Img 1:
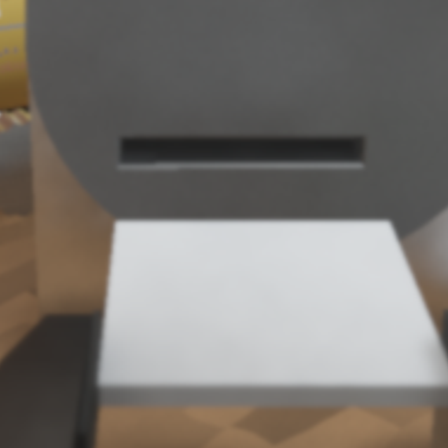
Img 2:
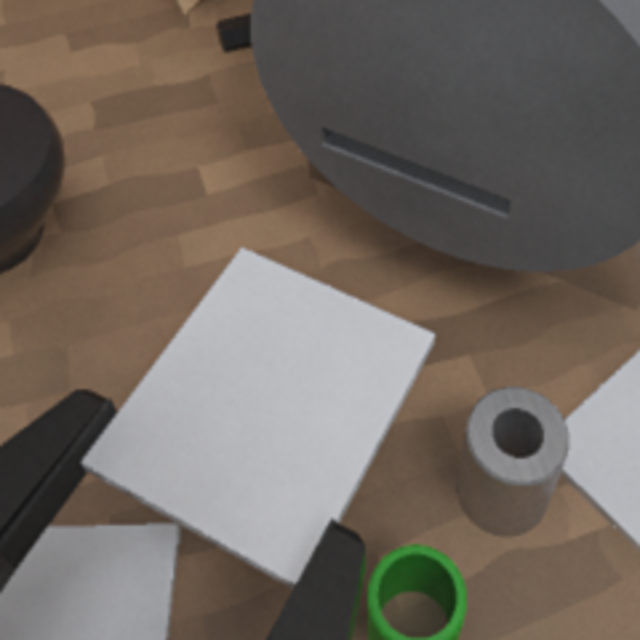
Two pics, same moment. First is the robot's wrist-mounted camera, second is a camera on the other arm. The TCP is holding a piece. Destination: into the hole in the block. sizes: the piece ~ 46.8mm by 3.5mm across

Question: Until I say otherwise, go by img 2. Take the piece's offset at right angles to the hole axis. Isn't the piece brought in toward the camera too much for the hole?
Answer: No
